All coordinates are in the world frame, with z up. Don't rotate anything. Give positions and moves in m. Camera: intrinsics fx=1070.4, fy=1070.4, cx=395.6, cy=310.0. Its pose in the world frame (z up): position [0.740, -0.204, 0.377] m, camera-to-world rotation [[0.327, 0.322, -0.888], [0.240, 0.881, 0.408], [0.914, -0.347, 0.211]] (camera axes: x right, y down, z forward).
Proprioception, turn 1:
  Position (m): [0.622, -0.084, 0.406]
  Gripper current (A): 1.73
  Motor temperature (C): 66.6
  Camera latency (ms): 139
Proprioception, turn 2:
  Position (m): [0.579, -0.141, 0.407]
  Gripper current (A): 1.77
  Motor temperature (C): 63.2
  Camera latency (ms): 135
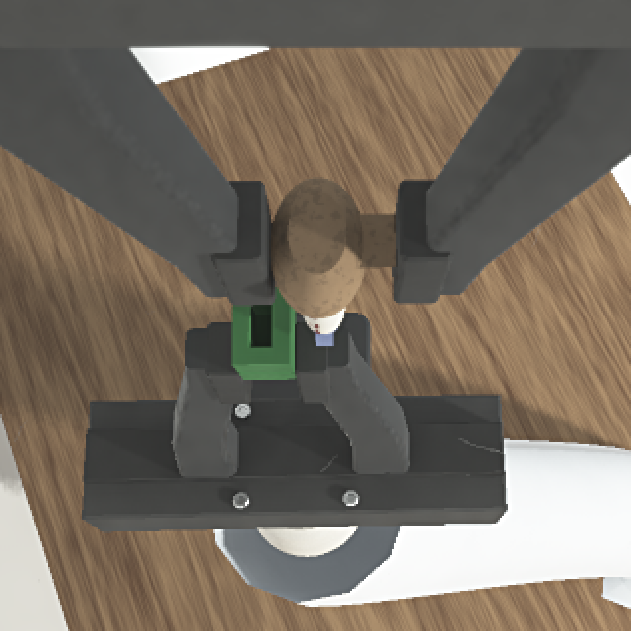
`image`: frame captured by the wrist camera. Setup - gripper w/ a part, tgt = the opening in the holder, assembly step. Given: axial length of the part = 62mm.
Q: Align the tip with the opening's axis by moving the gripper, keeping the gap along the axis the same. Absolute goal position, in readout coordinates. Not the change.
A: [0.575, -0.145, 0.395]

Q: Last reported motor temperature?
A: 63.2 C
